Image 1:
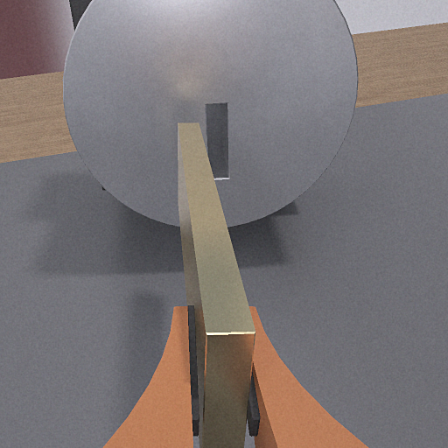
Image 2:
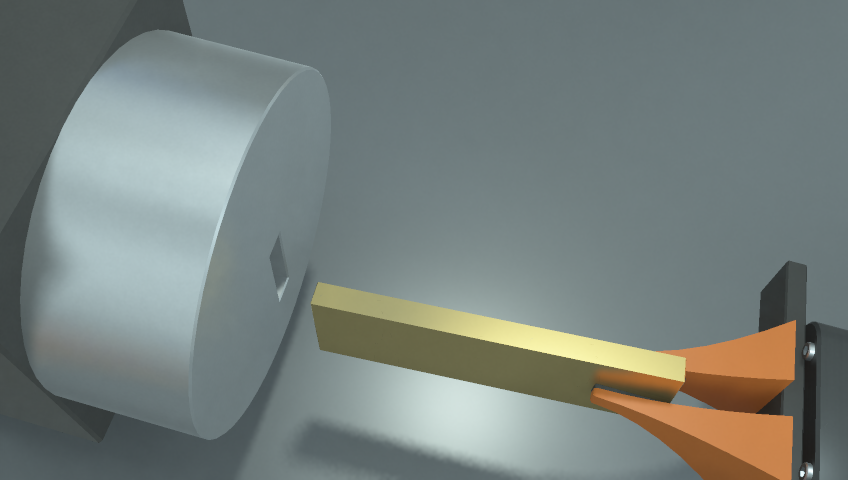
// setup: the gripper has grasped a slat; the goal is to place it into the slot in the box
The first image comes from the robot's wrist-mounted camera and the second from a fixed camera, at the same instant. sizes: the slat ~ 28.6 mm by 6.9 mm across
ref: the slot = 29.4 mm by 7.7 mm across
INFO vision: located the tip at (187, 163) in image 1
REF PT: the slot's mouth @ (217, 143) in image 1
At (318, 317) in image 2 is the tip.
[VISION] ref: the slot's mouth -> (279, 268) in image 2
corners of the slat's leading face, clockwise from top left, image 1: (177, 122), (198, 122), (197, 200), (177, 201)
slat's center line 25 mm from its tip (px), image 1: (192, 194)
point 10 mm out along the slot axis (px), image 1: (220, 154)
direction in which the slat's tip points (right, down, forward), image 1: [-0.04, -0.46, 0.89]
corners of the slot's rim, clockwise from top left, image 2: (279, 232), (288, 278), (280, 300), (270, 256)
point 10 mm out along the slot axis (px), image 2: (312, 277)
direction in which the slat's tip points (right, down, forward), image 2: [-0.98, -0.19, 0.11]
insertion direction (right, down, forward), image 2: [-0.96, -0.26, 0.07]
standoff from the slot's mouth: 15.6 mm
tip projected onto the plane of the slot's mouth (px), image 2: (266, 302)
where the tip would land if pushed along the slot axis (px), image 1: (187, 145)

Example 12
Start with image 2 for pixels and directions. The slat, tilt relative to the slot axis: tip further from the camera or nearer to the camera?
further

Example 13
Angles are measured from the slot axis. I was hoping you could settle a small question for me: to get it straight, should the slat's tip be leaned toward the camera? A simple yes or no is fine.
Yes

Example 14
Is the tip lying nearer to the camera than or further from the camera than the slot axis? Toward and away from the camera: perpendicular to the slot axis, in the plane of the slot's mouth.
nearer

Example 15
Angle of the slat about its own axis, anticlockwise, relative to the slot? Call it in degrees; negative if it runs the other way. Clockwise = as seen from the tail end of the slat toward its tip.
-4

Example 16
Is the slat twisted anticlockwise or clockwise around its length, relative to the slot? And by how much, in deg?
4 deg clockwise
